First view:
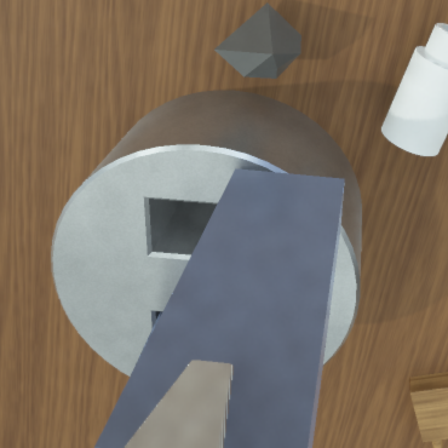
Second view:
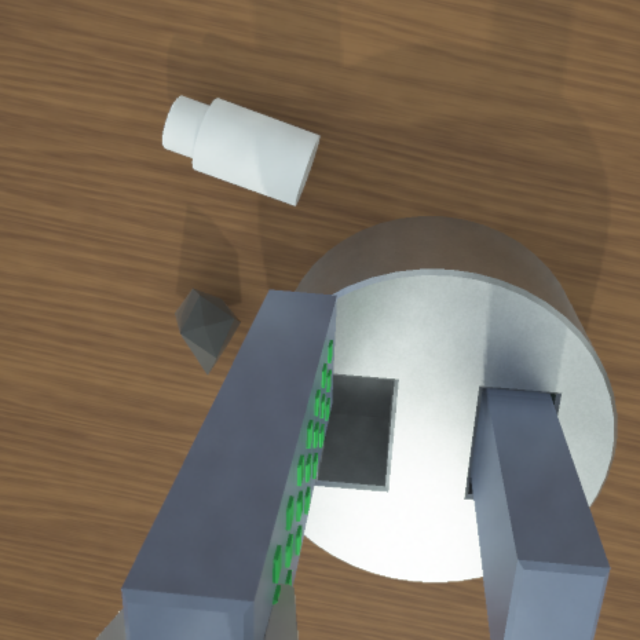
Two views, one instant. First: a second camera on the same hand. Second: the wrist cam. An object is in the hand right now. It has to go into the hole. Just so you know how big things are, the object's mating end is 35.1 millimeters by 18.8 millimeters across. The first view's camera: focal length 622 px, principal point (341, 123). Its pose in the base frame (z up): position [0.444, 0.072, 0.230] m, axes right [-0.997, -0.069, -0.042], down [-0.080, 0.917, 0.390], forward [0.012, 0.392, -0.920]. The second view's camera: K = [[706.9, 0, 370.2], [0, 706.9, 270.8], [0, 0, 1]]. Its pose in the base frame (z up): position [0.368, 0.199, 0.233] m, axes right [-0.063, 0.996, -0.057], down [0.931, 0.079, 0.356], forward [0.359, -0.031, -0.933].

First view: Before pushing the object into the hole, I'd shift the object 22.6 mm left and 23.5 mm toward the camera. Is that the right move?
Not yet. That move goes the wrong way. Move the object 22.6 mm left and 23.5 mm away from the camera. Then guide it straight in.
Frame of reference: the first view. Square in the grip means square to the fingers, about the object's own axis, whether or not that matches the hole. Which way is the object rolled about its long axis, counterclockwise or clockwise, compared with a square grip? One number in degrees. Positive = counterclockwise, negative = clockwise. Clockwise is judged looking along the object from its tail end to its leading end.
0
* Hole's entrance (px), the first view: (204, 232)
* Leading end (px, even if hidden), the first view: (289, 197)
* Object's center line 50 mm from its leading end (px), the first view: (260, 294)
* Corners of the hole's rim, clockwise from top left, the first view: (147, 200), (260, 209), (259, 262), (150, 253)
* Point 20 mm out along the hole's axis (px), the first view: (188, 267)
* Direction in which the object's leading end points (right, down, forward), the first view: [0.07, -0.38, 0.92]
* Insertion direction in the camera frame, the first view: [0.04, -0.39, 0.92]
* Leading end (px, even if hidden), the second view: (302, 346)
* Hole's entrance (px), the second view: (354, 434)
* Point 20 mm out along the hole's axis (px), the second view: (348, 476)
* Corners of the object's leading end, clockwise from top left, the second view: (274, 292), (333, 297), (328, 397), (273, 393)
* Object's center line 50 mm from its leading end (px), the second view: (266, 455)
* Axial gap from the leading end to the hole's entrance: 0.6 mm
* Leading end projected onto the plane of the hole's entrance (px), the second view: (302, 345)
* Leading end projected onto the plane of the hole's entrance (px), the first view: (289, 196)
